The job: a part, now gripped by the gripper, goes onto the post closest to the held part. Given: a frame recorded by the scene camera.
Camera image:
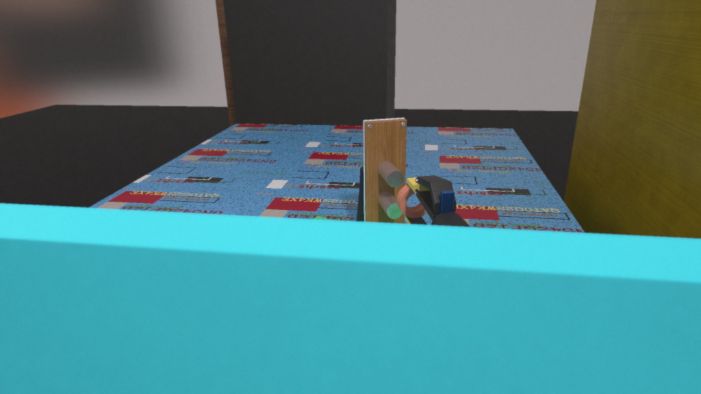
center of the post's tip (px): [395, 179]
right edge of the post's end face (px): [403, 178]
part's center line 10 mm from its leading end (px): [415, 201]
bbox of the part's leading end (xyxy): [396, 182, 428, 213]
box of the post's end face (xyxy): [387, 170, 403, 187]
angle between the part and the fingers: 4 deg
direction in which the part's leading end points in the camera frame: [-0.21, -0.40, 0.89]
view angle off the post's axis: 26 deg
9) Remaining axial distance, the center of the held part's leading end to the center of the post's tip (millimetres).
Can't tell exactly at this size: roughly 17 to 83 mm. A closer look would help.
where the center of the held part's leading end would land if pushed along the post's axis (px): [395, 179]
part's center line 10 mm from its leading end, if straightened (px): [415, 200]
